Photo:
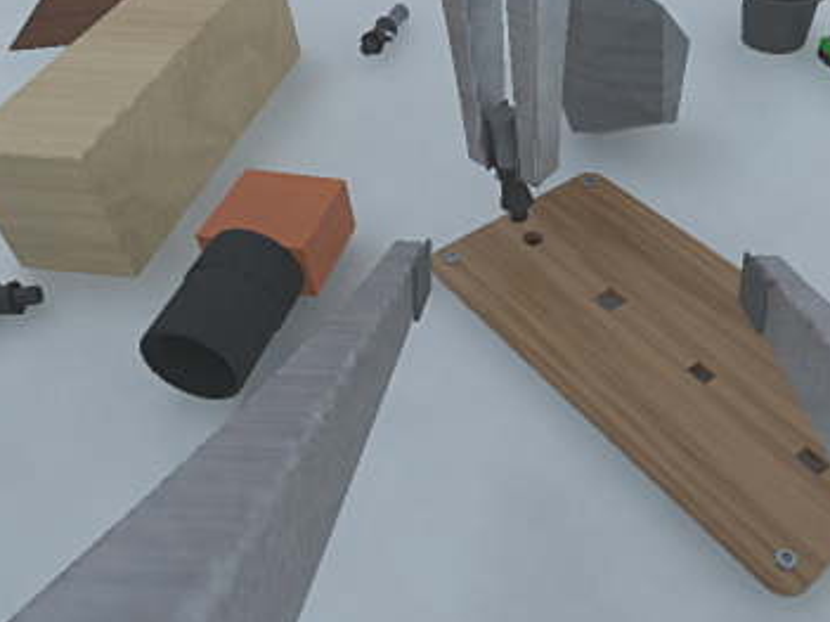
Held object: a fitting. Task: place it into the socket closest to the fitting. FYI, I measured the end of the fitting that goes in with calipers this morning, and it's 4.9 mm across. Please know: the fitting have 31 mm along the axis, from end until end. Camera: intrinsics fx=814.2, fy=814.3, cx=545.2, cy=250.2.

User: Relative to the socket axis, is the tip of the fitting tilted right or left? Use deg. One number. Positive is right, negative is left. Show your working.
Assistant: Tip at [519, 217]
30 mm back along its center line: [503, 118]
If it were straight, that would be at [514, 120]
The difference has a component of 11.3 px left
At about 4.24 px/mm, that's 11.3 / 4.24 = 2.7 mm
Its tail end leans asin(2.7 / 30) = 5° that way, so its tip points right
So: 5
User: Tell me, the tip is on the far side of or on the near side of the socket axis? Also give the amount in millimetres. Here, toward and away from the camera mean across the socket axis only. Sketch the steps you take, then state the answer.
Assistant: Tip at [519, 217], socket at [532, 238]
Gap along the axis ≈ 7.7 mm
Pushed straight in, it lands at [520, 239]
Its miss has a component of 0.9 px to the near side
Scale that way ≈ 2.49 px/mm
Offset = 0.9 / 2.49 = 0.4 mm
So: 0.4 mm to the near side
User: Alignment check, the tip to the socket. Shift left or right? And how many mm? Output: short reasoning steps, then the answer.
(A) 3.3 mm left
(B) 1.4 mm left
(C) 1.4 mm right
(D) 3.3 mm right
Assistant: Tip at [519, 217], socket at [532, 238]
Gap along the axis ≈ 7.7 mm
Pushed straight in, it lands at [520, 239]
Its miss has a component of 12.2 px left
Scale that way ≈ 3.75 px/mm
Offset = 12.2 / 3.75 = 3.3 mm
So: D
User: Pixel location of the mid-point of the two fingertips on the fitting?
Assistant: [513, 166]
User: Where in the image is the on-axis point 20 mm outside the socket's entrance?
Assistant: [530, 178]
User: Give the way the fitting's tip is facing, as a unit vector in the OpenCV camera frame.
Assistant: [0.11, 0.76, 0.64]
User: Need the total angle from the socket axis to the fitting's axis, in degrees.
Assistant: 6
